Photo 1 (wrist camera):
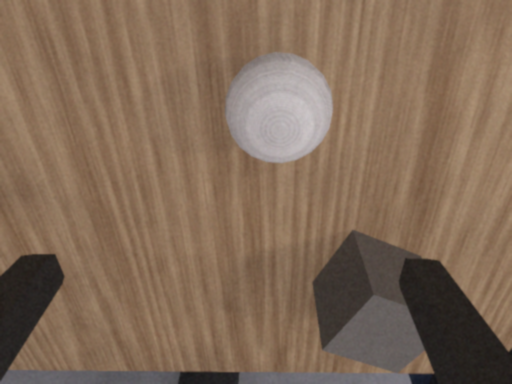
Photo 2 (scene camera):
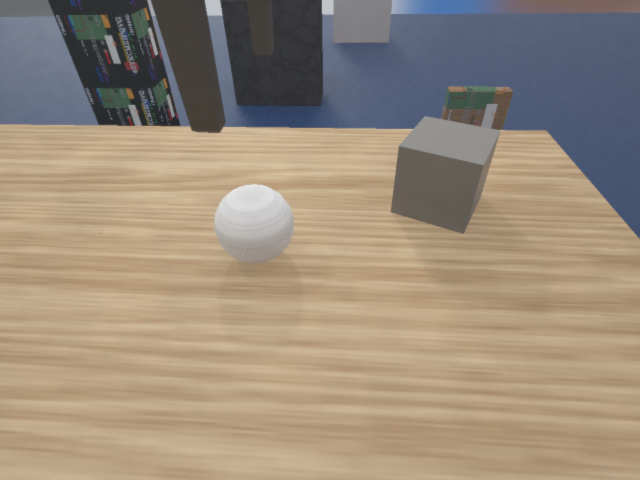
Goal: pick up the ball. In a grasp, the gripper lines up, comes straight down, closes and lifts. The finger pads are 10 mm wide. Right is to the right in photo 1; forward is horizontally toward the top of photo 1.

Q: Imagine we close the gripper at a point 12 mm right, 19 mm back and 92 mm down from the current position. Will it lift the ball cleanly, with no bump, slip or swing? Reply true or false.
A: false
